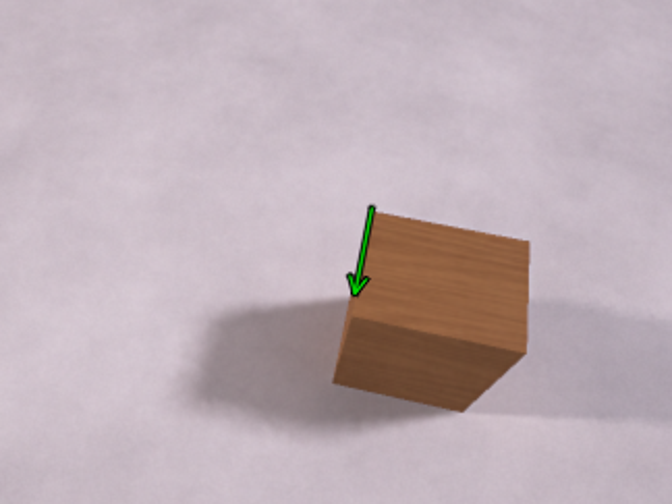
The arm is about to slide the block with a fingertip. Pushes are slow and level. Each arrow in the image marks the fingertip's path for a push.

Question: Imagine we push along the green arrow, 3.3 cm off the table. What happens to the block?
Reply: It slides, and turns counterclockwise by about 30° (seen from above).
